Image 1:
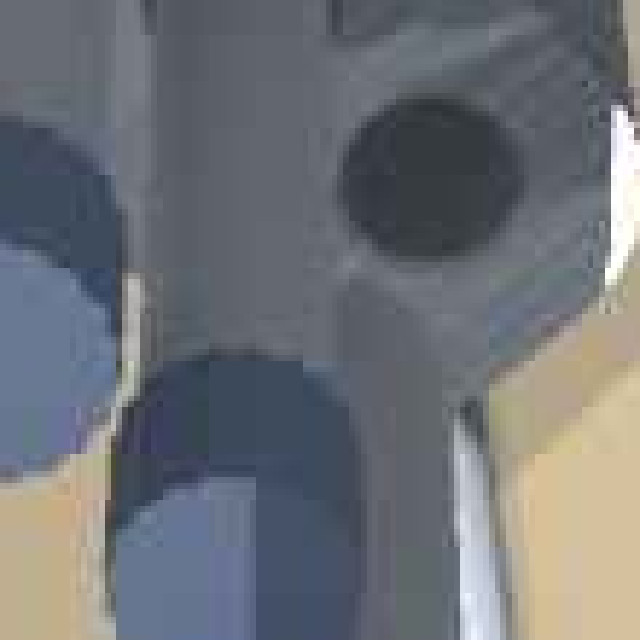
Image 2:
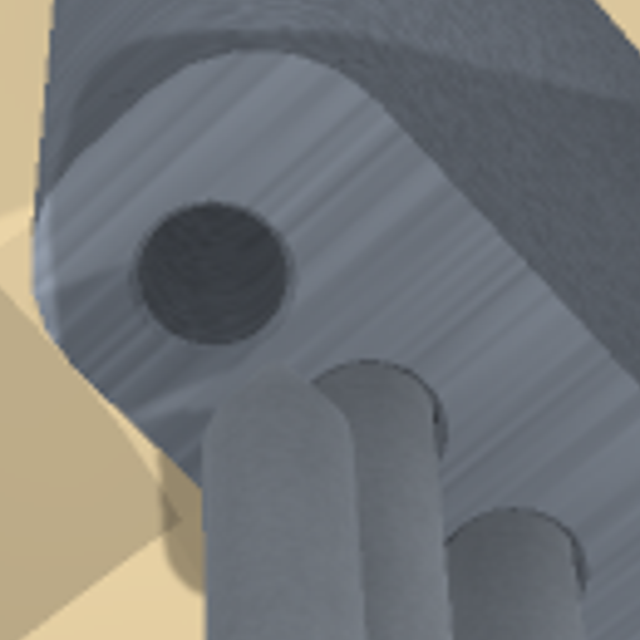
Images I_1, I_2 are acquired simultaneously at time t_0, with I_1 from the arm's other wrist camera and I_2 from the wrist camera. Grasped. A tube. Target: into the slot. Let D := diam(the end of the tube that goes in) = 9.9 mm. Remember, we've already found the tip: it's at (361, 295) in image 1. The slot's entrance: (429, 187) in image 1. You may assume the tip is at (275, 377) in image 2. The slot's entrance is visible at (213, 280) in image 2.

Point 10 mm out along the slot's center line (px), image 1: (434, 276)
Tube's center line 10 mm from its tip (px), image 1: (362, 387)
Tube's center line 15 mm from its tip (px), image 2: (280, 502)
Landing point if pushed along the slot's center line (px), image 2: (274, 285)
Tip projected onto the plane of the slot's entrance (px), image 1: (358, 182)
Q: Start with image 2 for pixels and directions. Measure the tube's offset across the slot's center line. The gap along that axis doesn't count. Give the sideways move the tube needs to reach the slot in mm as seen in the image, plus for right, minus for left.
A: -4.3 mm
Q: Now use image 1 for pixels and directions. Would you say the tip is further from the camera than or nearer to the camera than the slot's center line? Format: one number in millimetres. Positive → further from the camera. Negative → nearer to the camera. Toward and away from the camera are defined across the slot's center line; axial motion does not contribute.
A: -0.6
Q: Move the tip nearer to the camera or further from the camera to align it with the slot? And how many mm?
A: 0.6 mm further
